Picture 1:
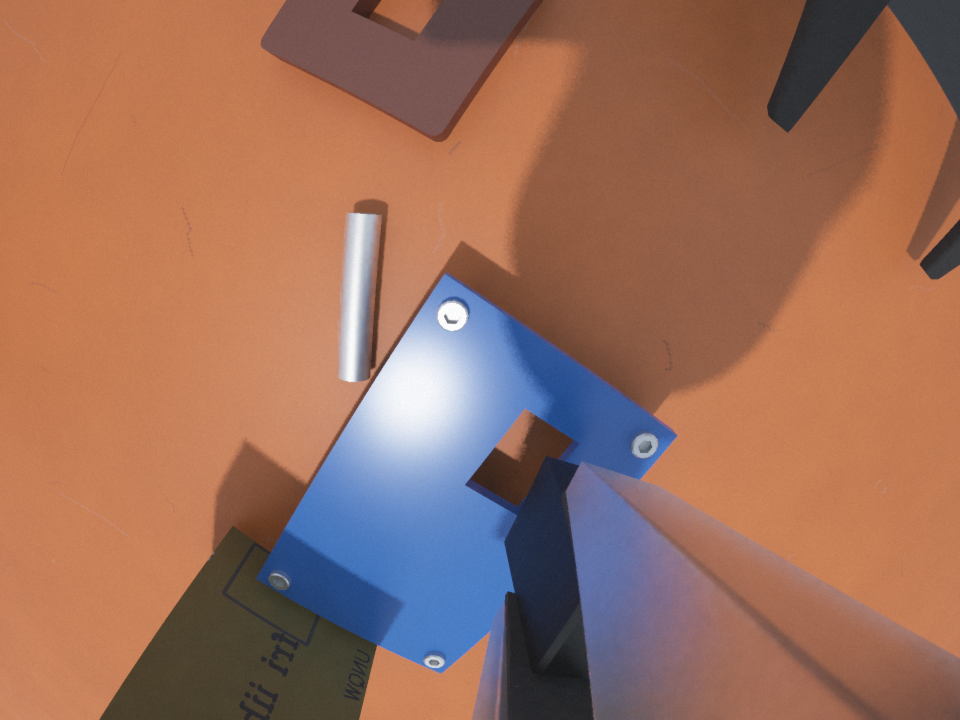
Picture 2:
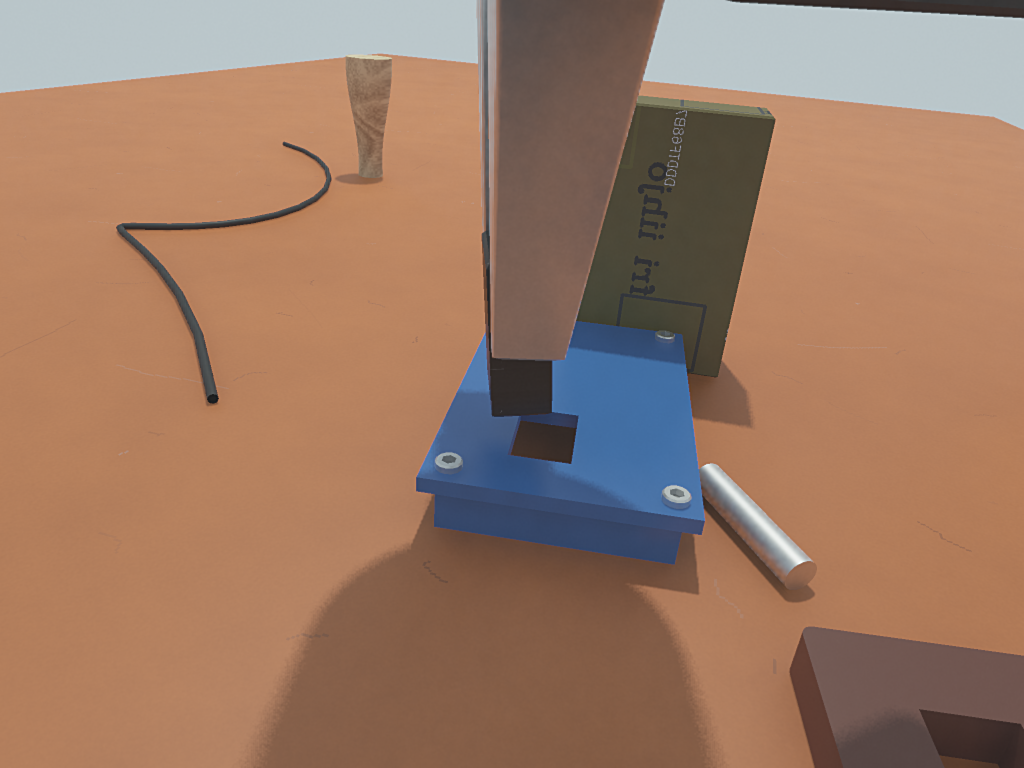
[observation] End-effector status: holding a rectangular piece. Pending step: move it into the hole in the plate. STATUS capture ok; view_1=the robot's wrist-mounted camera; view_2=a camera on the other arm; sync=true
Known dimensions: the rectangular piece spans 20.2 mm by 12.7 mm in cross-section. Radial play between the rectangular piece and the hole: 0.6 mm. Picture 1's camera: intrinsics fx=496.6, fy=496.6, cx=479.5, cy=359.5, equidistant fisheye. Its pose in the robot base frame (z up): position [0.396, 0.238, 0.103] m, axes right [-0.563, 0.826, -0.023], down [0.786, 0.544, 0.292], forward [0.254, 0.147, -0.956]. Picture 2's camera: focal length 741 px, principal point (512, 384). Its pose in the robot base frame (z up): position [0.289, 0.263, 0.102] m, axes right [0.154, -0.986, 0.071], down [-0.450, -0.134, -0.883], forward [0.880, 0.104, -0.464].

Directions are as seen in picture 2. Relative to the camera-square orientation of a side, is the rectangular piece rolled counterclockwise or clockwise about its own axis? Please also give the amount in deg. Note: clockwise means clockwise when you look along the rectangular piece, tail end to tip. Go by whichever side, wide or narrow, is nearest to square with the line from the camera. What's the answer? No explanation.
Counterclockwise, 4°
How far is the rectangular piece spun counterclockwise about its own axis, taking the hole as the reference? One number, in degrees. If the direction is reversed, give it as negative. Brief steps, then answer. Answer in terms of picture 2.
Across its tip, its midline runs from (493, 394) to (542, 391)
Matched to the hole, that would run from (493, 391) to (542, 394)
So it's rolled about 13° counterclockwise
So: 13
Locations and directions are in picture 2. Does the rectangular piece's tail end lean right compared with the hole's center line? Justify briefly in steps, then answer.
Tip at (518, 393)
10 mm back along its center line: (517, 353)
If it were straight, that would be at (521, 352)
The difference has a component of 4.0 px left
At about 4.62 px/mm, that's 4.0 / 4.62 = 0.9 mm
Its tail end leans asin(0.9 / 10) = 5° that way, so its tip points right
So: No
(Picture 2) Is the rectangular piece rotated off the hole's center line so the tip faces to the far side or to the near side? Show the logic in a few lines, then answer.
Tip at (518, 393)
10 mm back along its center line: (517, 353)
If it were straight, that would be at (521, 352)
The difference has a component of 1.2 px to the near side
At about 1.98 px/mm, that's 1.2 / 1.98 = 0.6 mm
Its tail end leans asin(0.6 / 10) = 3° that way, so its tip points to the far side
So: Far side
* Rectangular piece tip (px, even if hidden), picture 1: (553, 506)
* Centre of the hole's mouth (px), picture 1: (521, 465)
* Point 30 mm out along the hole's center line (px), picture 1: (531, 558)
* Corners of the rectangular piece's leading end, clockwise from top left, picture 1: (547, 459), (598, 473), (558, 548), (509, 536)
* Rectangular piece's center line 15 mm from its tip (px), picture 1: (572, 553)
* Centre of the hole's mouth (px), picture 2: (544, 434)
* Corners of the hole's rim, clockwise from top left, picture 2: (521, 407), (578, 415), (571, 464), (507, 454)
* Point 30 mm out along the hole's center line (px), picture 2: (558, 312)
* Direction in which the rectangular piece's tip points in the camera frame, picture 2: [0.02, 0.86, 0.51]
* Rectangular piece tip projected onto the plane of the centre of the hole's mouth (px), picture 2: (514, 430)
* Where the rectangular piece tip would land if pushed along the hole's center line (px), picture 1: (548, 480)
